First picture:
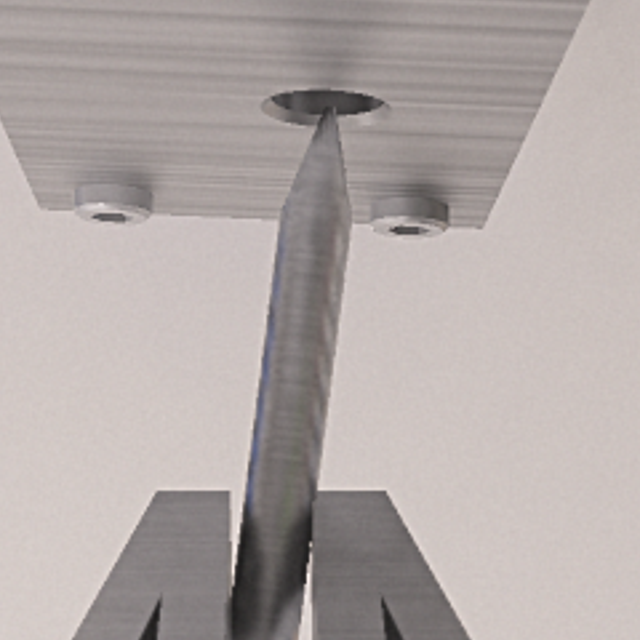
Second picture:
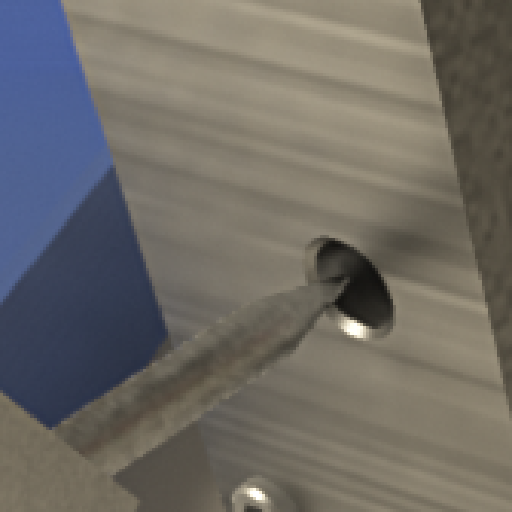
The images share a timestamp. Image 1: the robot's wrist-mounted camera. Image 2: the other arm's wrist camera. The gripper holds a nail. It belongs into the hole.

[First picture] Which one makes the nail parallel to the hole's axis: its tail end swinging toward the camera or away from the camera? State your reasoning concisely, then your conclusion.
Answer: If it were straight, the nail would be seen about 74° from end-on
It's seen about 78° from end-on
Its tail end leans 78 - 74 = 4° away from the camera, so its leading end points toward the camera
Answer: Toward

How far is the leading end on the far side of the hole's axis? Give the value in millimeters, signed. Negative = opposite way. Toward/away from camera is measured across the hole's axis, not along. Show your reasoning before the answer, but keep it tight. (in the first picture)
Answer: The first picture: leading end at (330, 108), hole at (326, 109)
The second picture: leading end at (345, 278), hole at (348, 289)
Let g be the gap along the axis, d the offset away from the first picture's camera, and s the offset to the right in the first picture
s ≈ 0.2 mm
In the first picture it looks -0.1 mm out along the axis: 0.96 g + 0.28 d = -0.1
In the second picture it looks -0.7 mm across the axis (down is positive): 0.82 d + 0.57 s = -0.7
Solving: g = 0.2 mm, d = -1.0 mm
Answer: -1.0

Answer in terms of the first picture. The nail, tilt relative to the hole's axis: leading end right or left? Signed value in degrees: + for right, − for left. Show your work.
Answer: Leading end at (330, 108)
20 mm back along its center line: (285, 462)
If it were straight, that would be at (315, 462)
The difference has a component of 30.6 px left
At about 17.93 px/mm, that's 30.6 / 17.93 = 1.7 mm
Its tail end leans asin(1.7 / 20) = 5° that way, so its leading end points right
Answer: 5
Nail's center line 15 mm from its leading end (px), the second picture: (152, 405)
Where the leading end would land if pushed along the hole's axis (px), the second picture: (347, 277)
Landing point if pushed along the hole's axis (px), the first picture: (330, 104)

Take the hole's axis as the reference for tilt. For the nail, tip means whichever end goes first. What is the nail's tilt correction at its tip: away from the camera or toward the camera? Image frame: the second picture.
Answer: The tip needs 6° away from the camera.

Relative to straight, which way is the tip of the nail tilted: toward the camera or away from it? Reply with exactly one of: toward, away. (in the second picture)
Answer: toward
